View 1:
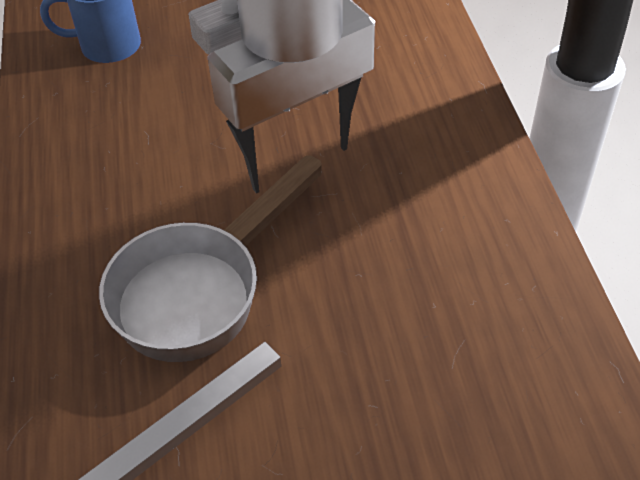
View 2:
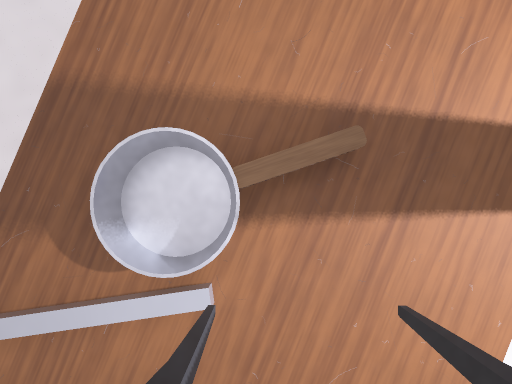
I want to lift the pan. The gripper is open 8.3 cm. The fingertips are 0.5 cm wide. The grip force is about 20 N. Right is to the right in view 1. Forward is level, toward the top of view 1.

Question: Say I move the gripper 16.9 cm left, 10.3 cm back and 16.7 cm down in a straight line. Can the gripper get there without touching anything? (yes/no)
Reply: no
